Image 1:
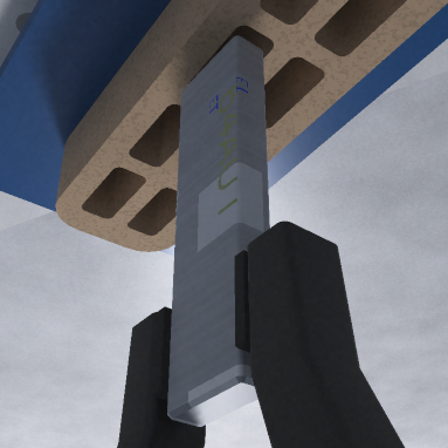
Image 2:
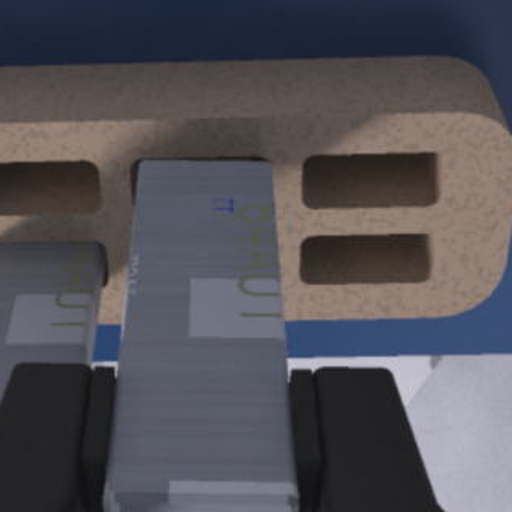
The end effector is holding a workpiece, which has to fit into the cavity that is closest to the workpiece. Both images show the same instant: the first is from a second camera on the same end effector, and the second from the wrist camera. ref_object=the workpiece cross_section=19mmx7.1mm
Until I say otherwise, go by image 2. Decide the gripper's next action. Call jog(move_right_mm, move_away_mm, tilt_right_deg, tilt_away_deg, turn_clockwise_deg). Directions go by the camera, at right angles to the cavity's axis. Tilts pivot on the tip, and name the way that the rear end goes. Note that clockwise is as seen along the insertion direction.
jog(-0.6, 2.5, 0, 0, -2)
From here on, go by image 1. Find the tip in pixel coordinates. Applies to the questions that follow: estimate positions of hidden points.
(221, 70)
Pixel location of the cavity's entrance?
(229, 66)
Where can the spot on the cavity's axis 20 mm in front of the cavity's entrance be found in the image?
(229, 140)
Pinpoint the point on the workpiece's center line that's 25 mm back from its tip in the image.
(220, 167)
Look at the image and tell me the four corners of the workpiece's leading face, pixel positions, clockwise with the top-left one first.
(237, 35), (260, 49), (206, 102), (184, 90)
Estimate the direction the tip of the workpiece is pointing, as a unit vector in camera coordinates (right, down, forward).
[0.00, -0.85, 0.53]
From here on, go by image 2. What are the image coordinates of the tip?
(205, 180)
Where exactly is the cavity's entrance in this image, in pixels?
(200, 185)
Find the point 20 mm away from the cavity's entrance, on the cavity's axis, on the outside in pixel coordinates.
(199, 255)
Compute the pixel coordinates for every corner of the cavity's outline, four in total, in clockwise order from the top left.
(128, 159), (271, 155), (270, 210), (132, 213)
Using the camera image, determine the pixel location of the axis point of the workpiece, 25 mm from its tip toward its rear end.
(204, 273)
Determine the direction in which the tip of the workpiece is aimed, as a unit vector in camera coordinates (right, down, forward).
[0.01, -0.63, 0.77]
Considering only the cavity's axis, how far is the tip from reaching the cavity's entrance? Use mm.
3.4 mm
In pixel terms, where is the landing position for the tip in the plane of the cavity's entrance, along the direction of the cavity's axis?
(205, 169)
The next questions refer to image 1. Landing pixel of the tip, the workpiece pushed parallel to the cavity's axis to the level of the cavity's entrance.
(221, 58)
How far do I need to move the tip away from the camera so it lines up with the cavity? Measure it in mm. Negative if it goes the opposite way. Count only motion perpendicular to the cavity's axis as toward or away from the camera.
2.0
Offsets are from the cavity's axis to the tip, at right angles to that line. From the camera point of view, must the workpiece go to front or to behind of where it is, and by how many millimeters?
To behind, 2.0 mm
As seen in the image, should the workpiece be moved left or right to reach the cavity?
Right
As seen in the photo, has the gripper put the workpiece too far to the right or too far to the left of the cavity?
It has put it too far to the left.
